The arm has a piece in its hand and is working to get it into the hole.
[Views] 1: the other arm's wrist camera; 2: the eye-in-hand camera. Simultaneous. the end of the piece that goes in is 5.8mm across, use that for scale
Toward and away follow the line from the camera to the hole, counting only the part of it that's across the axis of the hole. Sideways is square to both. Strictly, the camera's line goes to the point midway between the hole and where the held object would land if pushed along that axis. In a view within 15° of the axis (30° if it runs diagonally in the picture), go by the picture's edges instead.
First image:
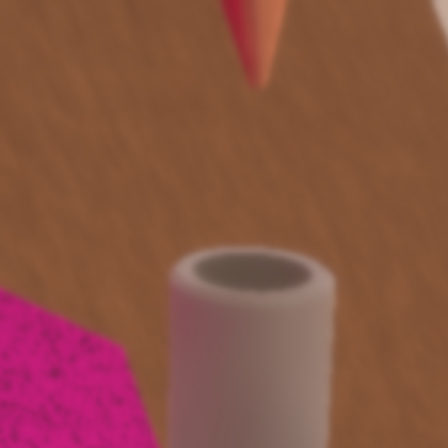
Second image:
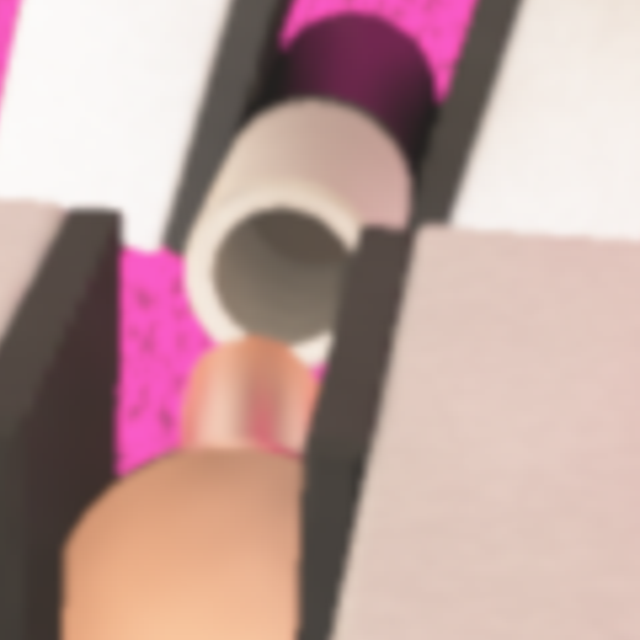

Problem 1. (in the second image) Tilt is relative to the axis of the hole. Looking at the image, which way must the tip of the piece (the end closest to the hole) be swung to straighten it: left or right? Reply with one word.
right
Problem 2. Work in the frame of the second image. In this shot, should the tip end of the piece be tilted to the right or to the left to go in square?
It should be tilted to the right.
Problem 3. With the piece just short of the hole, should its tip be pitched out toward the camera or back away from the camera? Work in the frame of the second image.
Out toward the camera
